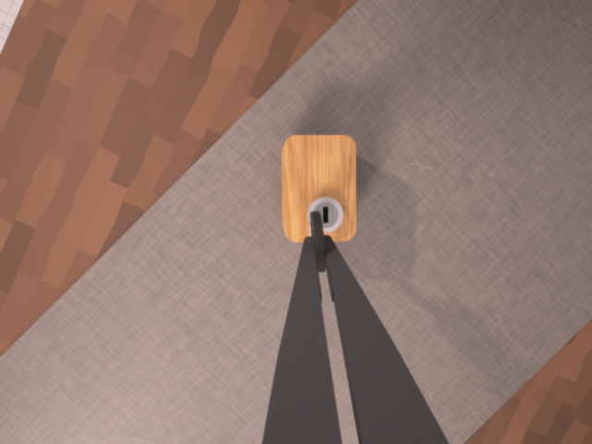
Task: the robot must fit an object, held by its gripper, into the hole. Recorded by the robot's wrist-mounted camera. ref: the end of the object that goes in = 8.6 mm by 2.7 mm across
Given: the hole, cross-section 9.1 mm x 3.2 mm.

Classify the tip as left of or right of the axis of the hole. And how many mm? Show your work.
Tip at (311, 226), hole at (325, 215)
Gap along the axis ≈ 5.0 mm
Pushed straight in, it lands at (310, 225)
Its miss has a component of 15.1 px left
Scale that way ≈ 1.77 px/mm
Offset = 15.1 / 1.77 = 8.5 mm
Final answer: 8.5 mm left

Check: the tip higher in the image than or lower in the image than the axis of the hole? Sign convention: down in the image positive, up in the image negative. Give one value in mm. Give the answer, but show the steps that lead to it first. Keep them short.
Tip at (311, 226), hole at (325, 215)
Gap along the axis ≈ 5.0 mm
Pushed straight in, it lands at (310, 225)
Its miss has a component of 10.5 px down in the image
Scale that way ≈ 1.78 px/mm
Offset = 10.5 / 1.78 = 5.9 mm
Final answer: 5.9

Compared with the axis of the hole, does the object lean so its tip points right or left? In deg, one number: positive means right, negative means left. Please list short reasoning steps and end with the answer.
Tip at (311, 226)
30 mm back along its center line: (316, 238)
If it were straight, that would be at (318, 232)
The difference has a component of 1.6 px left
At about 2.11 px/mm, that's 1.6 / 2.11 = 0.8 mm
Its back end leans asin(0.8 / 30) = 2° that way, so its tip points right
Final answer: 2

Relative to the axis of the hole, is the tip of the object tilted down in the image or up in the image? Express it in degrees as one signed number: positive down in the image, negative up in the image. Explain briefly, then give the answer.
Tip at (311, 226)
30 mm back along its center line: (316, 238)
If it were straight, that would be at (318, 232)
The difference has a component of 5.9 px down in the image
At about 2.1 px/mm, that's 5.9 / 2.1 = 2.8 mm
Its back end leans asin(2.8 / 30) = 5° that way, so its tip points up in the image
Final answer: -5

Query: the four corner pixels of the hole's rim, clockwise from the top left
(322, 206), (328, 206), (328, 223), (322, 223)

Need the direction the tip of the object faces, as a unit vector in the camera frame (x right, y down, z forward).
[-0.04, -0.18, 0.98]

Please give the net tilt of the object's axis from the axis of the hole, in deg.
6
